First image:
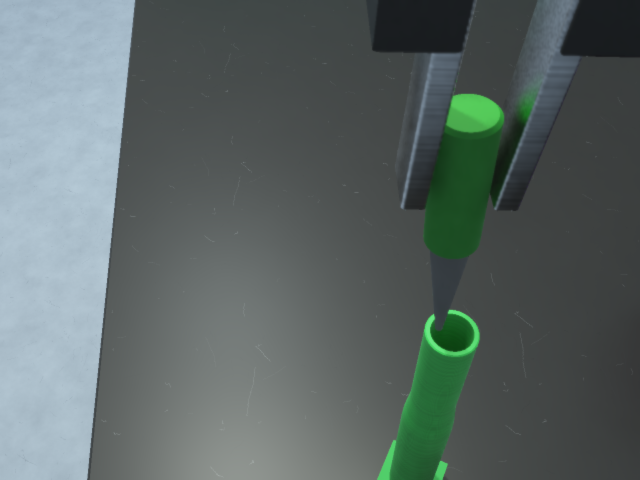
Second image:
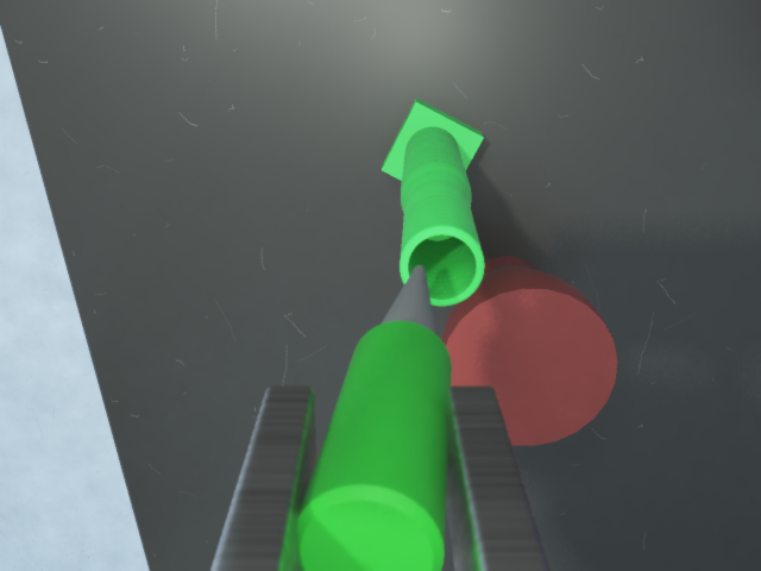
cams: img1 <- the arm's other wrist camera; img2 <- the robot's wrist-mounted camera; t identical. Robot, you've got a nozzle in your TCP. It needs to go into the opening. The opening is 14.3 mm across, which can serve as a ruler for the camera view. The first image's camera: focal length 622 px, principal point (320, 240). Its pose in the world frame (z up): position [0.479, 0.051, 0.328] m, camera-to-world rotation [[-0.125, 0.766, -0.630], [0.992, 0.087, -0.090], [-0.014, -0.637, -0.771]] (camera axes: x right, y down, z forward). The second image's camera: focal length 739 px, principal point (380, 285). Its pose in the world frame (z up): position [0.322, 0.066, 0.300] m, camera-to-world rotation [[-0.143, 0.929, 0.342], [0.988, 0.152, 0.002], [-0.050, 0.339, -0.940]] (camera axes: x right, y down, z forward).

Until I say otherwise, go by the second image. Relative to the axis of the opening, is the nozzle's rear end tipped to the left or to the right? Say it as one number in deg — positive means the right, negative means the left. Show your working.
Leading end at (419, 270)
50 mm back along its center line: (398, 381)
If it were straight, that would be at (419, 383)
The difference has a component of 20.3 px to the left
At about 7.05 px/mm, that's 20.3 / 7.05 = 2.9 mm
Its rear end leans asin(2.9 / 50) = 3° that way, so its leading end points to the right
So: -3
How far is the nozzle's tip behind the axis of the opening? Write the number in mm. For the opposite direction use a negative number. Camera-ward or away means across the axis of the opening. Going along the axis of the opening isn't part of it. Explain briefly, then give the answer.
The second image: leading end at (419, 270), opening at (442, 267)
The first image: leading end at (438, 327), opening at (452, 332)
Let g be the gap along the axis, d the offset away from the second image's camera, and s the offset to the right in the second image
s ≈ -4.7 mm
In the second image it looks 0.2 mm out along the axis: 0.32 g + 0.95 d + 0.05 s = 0.2
In the first image it looks 0.1 mm out along the axis: 0.54 g - 0.76 d + 0.36 s = 0.1
Solving: g = 2.7 mm, d = -0.4 mm
So: -0.4
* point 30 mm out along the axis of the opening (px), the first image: (467, 277)
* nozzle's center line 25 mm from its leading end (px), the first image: (445, 281)
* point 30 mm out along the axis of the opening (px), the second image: (446, 323)
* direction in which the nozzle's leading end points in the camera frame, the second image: [0.11, -0.33, 0.94]
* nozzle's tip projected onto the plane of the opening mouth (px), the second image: (419, 266)
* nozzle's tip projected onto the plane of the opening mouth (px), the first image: (437, 332)
